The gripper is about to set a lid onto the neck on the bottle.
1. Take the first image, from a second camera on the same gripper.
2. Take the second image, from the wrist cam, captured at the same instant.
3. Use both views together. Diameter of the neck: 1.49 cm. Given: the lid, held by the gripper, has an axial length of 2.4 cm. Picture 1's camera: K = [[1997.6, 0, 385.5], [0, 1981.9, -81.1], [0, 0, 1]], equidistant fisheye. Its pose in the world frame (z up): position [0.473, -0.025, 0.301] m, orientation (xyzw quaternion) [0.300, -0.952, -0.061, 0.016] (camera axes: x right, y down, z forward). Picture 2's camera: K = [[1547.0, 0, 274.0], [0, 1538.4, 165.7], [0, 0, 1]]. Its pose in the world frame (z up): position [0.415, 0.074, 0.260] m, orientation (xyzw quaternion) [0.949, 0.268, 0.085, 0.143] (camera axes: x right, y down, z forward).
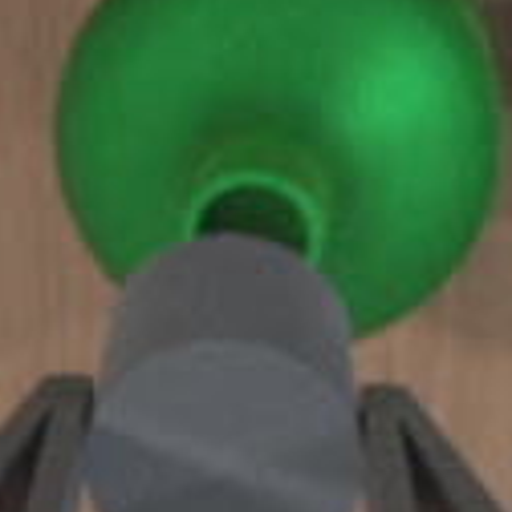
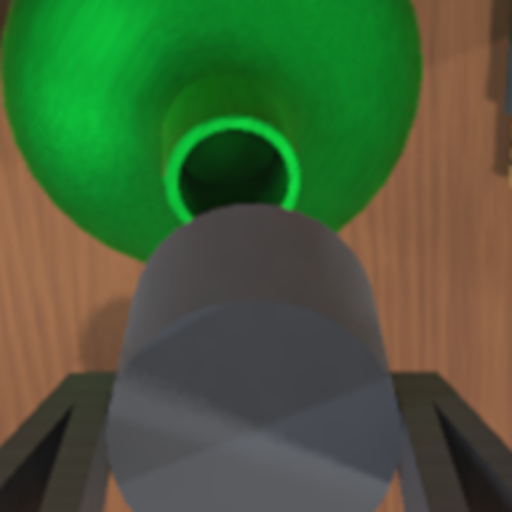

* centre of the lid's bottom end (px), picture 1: (227, 347)
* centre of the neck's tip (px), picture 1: (251, 239)
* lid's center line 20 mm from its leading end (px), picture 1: (224, 446)
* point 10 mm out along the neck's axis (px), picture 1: (244, 267)
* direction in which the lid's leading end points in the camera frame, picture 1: [-0.06, -0.18, 0.98]
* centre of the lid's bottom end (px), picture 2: (253, 319)
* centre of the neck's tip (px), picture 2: (233, 181)
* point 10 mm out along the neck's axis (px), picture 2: (239, 213)
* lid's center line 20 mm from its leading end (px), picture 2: (253, 416)
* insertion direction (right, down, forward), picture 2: [-0.09, -0.32, 0.94]
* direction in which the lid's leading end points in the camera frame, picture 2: [-0.01, -0.26, 0.96]
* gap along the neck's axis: 35.2 mm
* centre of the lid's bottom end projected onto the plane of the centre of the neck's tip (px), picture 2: (230, 186)
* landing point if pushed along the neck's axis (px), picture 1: (255, 234)
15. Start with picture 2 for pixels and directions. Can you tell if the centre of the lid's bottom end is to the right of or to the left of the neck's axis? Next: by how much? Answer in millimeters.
left, 0.5 mm
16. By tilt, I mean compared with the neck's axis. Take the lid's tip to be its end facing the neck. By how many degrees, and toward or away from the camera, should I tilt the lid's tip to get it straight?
3.9 degrees, toward the camera.
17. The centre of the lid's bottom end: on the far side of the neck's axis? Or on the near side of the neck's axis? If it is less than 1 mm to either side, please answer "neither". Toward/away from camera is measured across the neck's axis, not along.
neither
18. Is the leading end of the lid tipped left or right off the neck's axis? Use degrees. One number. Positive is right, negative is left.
3.6
